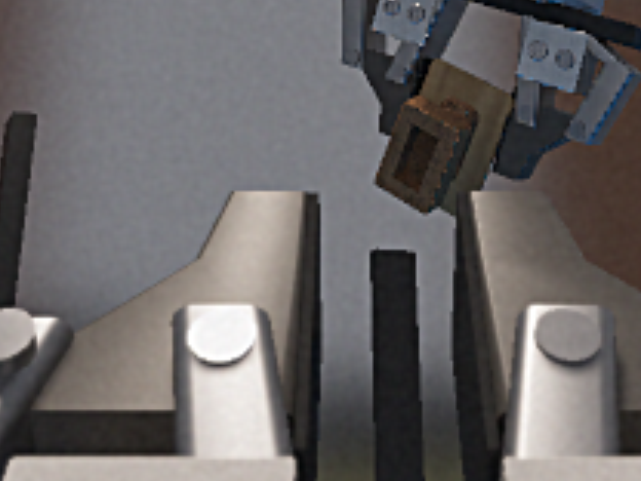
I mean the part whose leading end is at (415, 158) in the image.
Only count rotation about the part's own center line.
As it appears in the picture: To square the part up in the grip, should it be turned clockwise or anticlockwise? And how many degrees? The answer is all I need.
10° anticlockwise

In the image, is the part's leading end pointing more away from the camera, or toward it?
Toward
